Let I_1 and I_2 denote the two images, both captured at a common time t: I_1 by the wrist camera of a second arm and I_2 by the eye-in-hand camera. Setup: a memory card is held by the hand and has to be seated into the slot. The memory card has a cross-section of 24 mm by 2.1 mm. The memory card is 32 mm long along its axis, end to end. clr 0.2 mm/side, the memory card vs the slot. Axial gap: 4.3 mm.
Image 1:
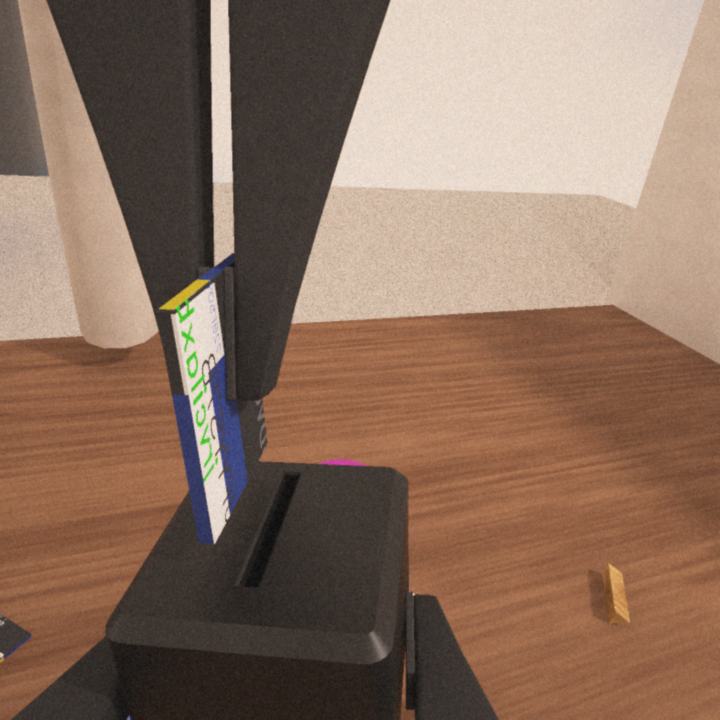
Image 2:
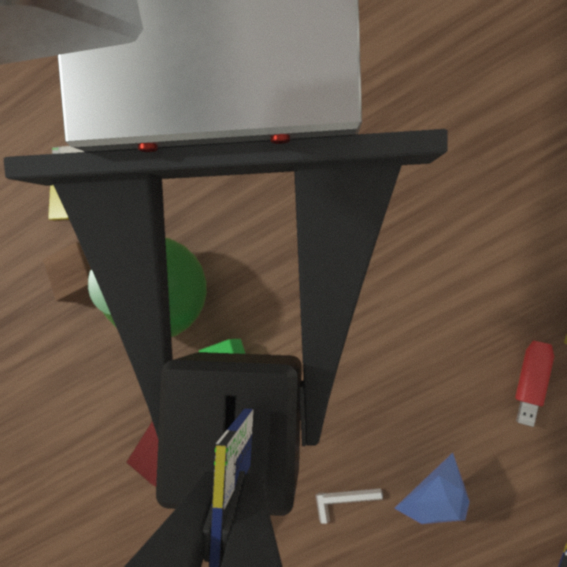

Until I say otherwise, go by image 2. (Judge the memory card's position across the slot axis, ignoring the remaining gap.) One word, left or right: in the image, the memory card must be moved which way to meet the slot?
left
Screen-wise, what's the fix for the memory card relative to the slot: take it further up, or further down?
Take it further up on the screen.
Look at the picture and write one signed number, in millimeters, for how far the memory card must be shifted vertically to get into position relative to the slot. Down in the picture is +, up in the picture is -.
-1.9 mm
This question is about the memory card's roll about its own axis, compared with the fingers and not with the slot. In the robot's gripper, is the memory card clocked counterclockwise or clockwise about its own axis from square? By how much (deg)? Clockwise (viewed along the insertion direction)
1° clockwise
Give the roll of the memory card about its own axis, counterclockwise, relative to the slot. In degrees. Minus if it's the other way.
-1
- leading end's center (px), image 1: (237, 488)
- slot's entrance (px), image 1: (272, 521)
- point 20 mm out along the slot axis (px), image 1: (258, 400)
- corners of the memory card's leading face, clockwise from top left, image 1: (255, 444), (267, 444), (214, 545), (199, 544)
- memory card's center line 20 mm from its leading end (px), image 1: (219, 364)
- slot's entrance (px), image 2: (228, 445)
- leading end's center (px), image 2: (246, 458)
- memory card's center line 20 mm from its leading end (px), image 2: (230, 489)
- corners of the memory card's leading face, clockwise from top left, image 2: (244, 408), (253, 408), (248, 509), (239, 509)
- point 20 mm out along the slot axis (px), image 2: (210, 471)
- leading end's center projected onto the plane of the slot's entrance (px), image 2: (249, 453)
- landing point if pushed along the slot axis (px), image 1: (241, 512)
